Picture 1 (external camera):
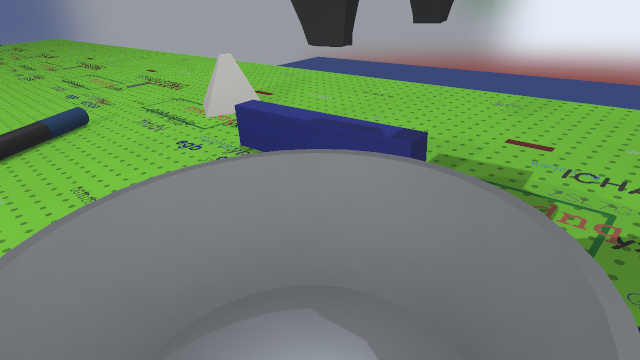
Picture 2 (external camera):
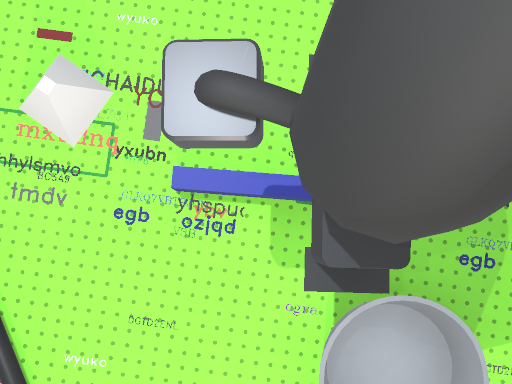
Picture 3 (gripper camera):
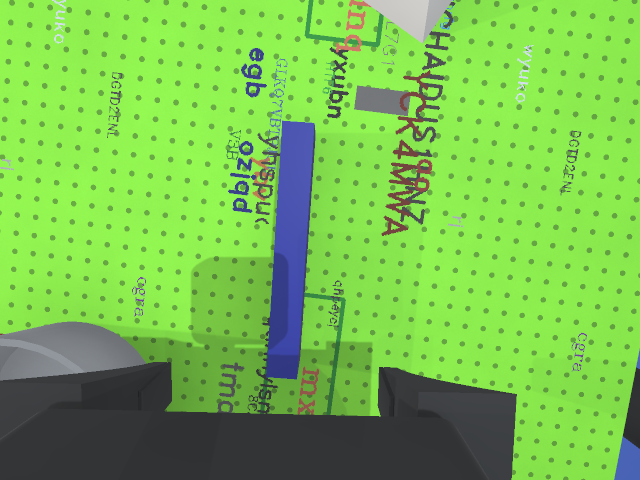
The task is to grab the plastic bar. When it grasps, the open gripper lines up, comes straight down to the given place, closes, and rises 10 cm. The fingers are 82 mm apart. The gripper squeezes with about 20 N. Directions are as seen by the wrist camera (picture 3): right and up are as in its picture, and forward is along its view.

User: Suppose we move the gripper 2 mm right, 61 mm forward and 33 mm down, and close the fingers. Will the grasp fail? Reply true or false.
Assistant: true

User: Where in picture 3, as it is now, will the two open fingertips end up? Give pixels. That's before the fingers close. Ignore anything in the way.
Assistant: (219, 398) and (365, 401)
